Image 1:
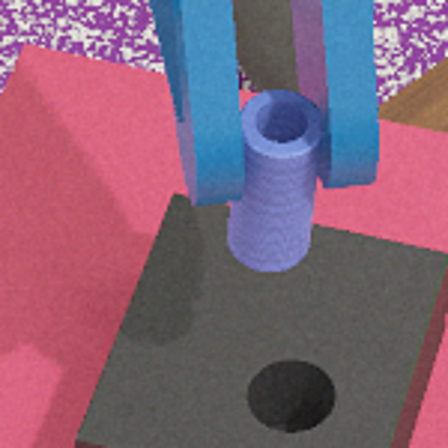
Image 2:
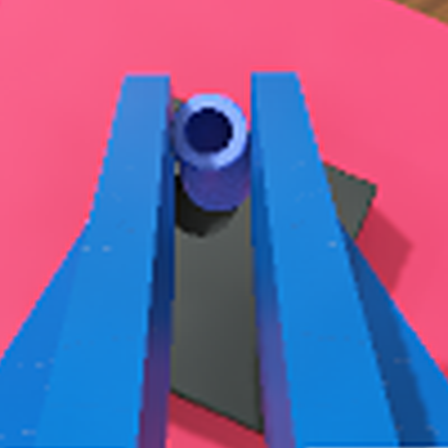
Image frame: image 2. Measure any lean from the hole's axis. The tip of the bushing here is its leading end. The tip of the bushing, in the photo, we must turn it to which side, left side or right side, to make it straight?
left
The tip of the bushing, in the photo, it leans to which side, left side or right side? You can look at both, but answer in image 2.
right
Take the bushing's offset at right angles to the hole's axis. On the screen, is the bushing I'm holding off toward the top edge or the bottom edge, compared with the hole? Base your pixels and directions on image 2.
bottom
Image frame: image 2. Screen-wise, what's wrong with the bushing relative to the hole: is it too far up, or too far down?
It's too far down on the screen.
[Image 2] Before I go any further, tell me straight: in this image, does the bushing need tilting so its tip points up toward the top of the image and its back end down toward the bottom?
Yes
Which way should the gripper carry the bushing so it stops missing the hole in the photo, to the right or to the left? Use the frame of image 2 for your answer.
It should carry it to the left.
